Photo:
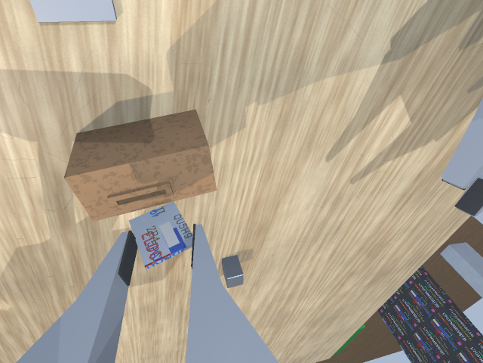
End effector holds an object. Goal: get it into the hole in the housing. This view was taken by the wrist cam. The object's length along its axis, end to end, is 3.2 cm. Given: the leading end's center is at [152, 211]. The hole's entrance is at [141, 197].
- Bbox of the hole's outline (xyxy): [115, 189, 166, 205]
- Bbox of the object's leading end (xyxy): [128, 201, 174, 223]
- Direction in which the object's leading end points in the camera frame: [-0.50, -0.53, 0.69]
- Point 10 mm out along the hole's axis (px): [142, 210]
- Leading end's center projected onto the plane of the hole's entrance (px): [151, 201]
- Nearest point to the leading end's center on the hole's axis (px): [142, 207]
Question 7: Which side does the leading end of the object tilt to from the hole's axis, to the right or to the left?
Left
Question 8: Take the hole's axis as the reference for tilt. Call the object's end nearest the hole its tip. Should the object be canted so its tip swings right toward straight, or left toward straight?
Right
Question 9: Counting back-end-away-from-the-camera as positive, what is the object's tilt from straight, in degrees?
-6 degrees
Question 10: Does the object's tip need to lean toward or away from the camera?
It needs to lean toward the camera.
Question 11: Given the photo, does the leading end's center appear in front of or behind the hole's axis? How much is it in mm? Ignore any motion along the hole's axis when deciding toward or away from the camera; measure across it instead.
Behind, 4 mm
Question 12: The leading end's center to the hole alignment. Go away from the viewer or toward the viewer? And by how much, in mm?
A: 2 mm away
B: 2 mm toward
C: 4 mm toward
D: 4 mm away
C
